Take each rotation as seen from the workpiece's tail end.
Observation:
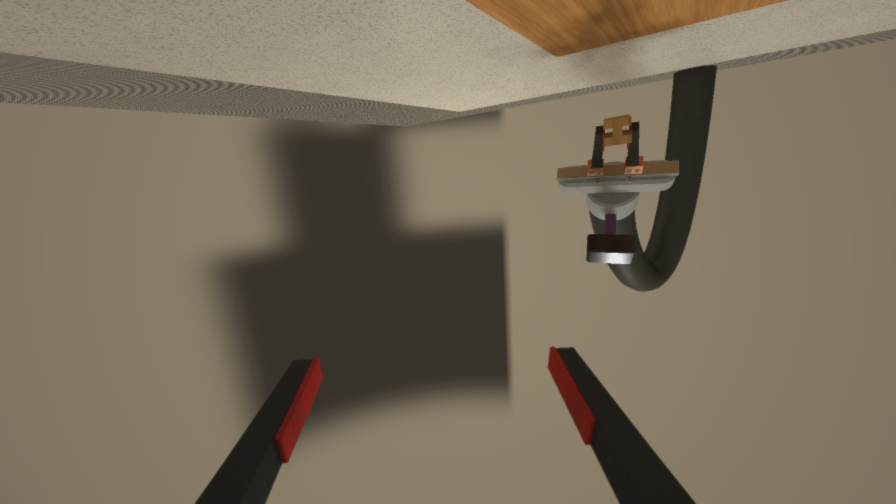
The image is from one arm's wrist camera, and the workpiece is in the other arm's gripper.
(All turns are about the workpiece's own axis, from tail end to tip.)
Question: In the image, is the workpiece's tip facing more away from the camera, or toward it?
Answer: Toward

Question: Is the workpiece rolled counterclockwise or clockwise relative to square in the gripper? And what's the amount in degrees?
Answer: 4° clockwise
